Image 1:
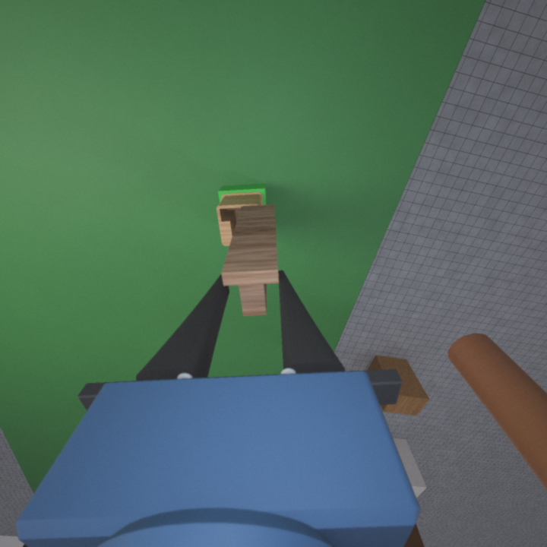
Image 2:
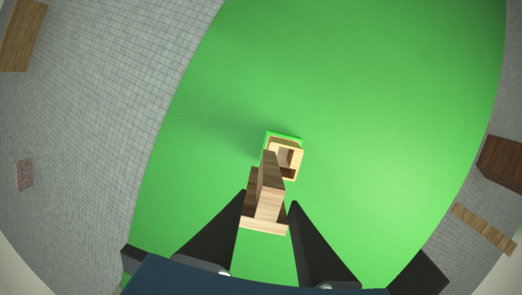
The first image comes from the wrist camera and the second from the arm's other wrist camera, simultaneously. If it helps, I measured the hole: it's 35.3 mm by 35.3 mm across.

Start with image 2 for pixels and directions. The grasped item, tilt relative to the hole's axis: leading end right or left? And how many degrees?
left, 1°
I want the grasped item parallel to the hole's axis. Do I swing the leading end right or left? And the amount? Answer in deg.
right, 1°
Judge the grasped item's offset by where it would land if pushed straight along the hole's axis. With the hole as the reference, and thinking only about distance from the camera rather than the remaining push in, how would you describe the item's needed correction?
Further from the camera
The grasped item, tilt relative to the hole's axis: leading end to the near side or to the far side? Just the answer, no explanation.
far side
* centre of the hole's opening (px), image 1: (240, 225)
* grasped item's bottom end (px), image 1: (259, 221)
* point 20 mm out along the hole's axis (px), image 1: (237, 232)
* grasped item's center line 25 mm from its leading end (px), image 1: (258, 231)
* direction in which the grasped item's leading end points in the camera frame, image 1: [-0.01, -0.52, 0.85]
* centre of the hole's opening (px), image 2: (283, 162)
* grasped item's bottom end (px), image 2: (266, 163)
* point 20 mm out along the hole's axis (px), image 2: (284, 167)
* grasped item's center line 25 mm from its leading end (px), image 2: (266, 168)
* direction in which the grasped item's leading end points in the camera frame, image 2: [0.01, -0.17, 0.98]
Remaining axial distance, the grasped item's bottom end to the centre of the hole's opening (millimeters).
Can't tell exactly from this far: roughly 0 to 25 mm. A closer look would settle it.
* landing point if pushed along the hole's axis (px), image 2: (266, 162)
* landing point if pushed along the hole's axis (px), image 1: (259, 220)
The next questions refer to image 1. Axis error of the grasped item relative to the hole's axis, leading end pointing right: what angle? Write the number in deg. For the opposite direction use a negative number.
-1
